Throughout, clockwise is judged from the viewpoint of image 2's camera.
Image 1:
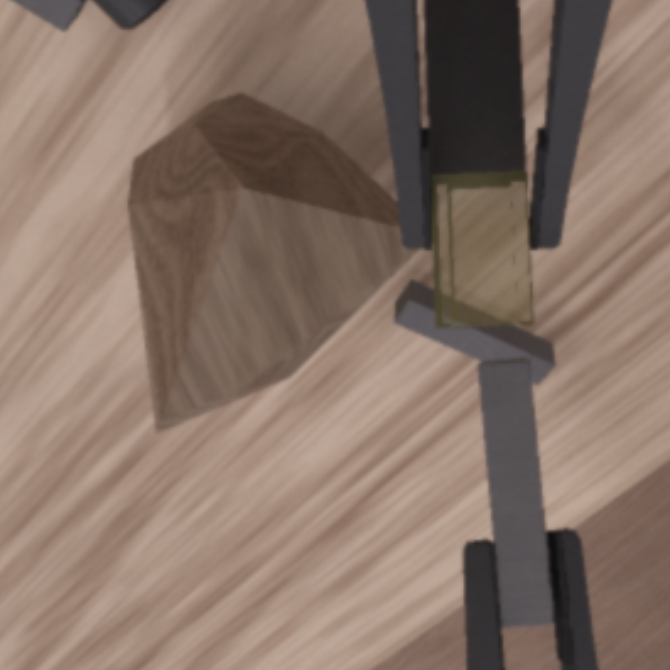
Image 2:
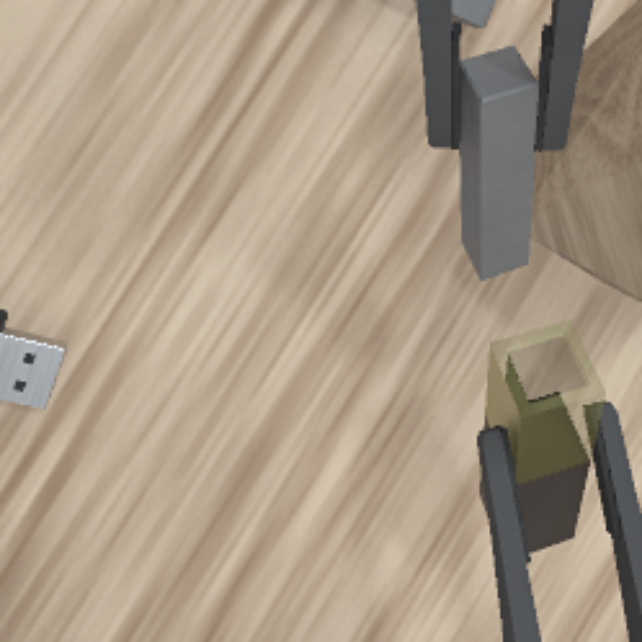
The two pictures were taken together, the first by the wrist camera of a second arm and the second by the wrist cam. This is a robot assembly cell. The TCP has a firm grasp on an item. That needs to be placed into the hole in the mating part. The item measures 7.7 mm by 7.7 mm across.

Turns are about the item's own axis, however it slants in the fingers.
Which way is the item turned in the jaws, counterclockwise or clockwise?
counterclockwise
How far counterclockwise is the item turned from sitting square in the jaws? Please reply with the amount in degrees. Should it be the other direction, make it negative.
+24
